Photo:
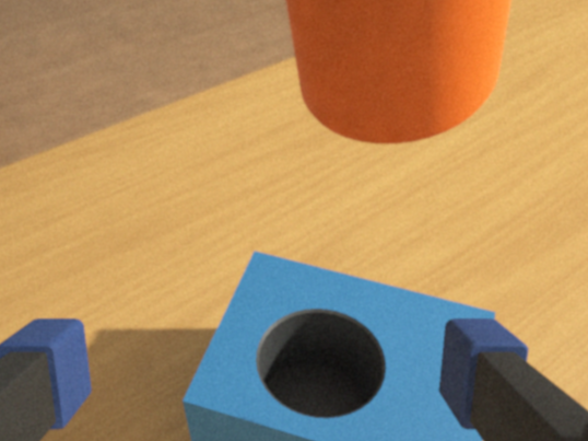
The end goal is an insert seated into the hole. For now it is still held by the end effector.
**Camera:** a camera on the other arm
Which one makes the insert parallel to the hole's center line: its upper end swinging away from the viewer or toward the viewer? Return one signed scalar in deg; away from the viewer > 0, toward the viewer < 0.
7
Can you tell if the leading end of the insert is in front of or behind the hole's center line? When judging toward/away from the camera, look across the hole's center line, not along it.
Behind
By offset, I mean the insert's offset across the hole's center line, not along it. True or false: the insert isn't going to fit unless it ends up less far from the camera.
True
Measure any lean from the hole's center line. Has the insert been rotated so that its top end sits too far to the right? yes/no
no
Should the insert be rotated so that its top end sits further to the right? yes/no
yes
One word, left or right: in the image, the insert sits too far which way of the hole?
right
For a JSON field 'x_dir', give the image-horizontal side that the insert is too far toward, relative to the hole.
right
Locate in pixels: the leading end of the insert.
(396, 81)
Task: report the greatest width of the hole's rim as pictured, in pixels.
125
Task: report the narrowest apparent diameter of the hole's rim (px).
104
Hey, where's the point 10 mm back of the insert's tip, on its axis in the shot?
(395, 22)
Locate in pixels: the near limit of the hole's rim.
(309, 414)
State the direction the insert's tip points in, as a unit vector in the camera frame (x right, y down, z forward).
[0.18, 0.52, 0.83]
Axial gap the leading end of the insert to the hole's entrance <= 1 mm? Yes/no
No
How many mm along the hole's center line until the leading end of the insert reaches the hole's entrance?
71.8 mm
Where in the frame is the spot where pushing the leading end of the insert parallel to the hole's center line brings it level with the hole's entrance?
(341, 334)
